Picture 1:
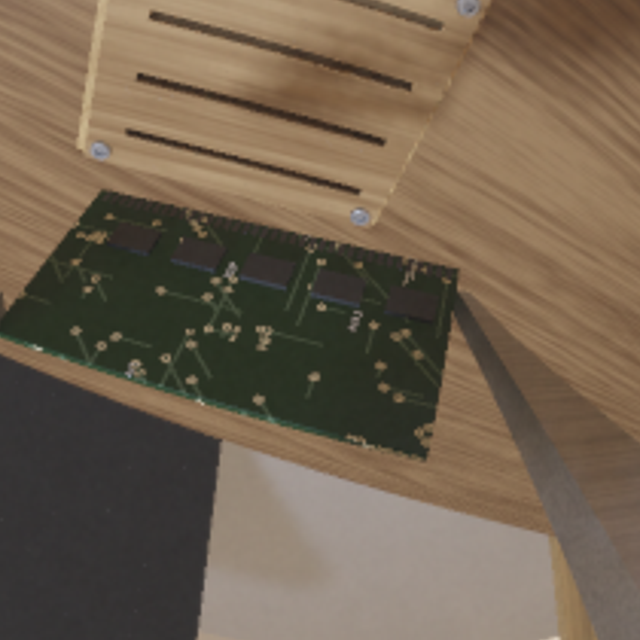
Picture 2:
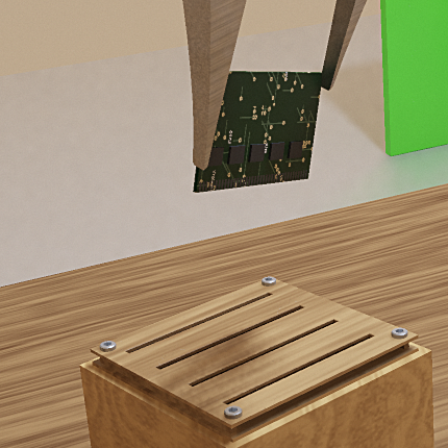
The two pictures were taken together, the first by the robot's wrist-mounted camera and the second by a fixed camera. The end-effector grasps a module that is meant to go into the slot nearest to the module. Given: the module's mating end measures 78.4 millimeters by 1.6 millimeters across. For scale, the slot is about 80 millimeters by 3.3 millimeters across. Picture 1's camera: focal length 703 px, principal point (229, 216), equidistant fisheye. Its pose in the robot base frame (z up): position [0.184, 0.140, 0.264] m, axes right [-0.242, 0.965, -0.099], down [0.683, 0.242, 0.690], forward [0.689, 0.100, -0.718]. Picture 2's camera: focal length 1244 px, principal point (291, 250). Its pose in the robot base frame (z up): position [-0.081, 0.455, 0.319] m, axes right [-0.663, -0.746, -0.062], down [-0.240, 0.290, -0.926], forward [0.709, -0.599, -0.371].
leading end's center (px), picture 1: (271, 229)
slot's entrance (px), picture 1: (284, 50)
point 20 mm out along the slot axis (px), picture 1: (282, 88)
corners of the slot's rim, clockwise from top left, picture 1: (151, 10), (414, 84), (410, 92), (149, 20)
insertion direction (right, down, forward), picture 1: [0.10, -0.69, 0.72]
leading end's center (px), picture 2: (254, 185)
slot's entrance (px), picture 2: (266, 351)
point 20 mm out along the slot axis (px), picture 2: (263, 307)
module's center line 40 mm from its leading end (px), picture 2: (267, 84)
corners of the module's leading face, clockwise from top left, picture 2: (195, 191), (302, 178), (306, 179), (199, 192)
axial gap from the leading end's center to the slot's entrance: 73.3 mm
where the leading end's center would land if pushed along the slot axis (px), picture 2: (267, 351)
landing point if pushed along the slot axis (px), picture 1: (285, 49)
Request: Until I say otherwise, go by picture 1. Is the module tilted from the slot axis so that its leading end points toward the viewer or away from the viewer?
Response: away
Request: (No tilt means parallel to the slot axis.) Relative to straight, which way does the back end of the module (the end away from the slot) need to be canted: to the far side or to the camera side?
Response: Far side
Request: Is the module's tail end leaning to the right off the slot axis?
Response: no
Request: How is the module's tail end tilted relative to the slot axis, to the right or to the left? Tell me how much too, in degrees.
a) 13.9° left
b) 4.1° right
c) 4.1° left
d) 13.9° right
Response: a
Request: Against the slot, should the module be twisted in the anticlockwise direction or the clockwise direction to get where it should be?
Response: clockwise
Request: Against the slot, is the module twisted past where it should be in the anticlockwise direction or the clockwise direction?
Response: anticlockwise
